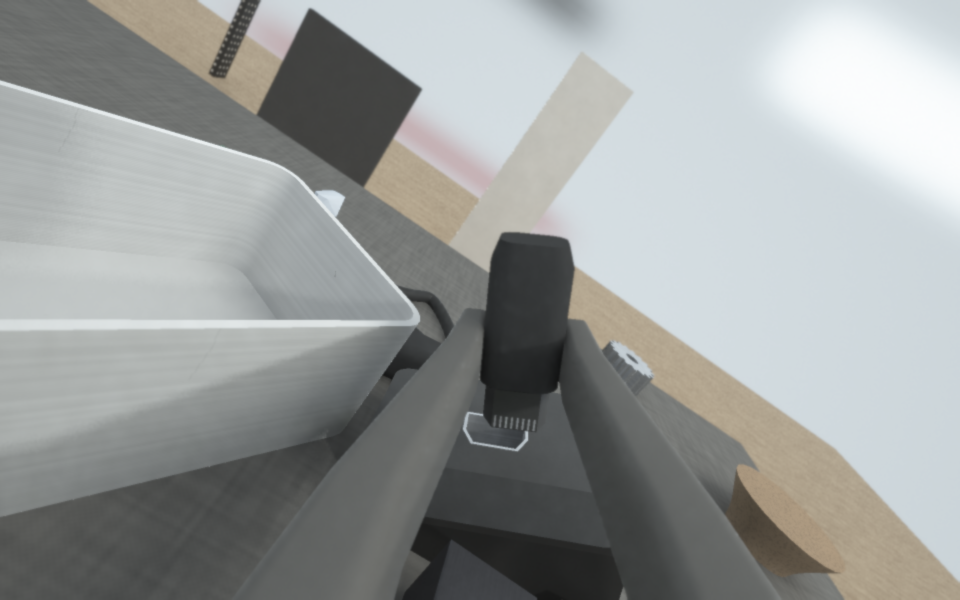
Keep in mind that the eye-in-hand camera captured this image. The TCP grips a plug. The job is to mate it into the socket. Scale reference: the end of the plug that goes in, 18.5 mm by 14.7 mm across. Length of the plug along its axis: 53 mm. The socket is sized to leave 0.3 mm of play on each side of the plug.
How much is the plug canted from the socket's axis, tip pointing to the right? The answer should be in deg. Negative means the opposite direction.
3.7

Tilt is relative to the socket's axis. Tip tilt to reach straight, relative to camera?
1.6° away from the camera.

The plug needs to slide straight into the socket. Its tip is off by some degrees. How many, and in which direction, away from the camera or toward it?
1.6 degrees, toward the camera.

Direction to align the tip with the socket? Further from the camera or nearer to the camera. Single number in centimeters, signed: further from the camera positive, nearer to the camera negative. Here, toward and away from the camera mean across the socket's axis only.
0.91

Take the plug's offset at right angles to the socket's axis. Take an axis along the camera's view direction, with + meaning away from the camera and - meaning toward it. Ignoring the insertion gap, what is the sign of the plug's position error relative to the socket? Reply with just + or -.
-
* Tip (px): [514, 416]
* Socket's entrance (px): [495, 431]
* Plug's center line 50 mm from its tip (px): [533, 251]
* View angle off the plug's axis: 59.9°
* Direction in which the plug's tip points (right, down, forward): [-0.09, 0.95, 0.31]
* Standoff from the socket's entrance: 1.21 cm
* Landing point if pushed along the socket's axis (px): [507, 451]
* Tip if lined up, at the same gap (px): [501, 398]
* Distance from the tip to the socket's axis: 1.02 cm
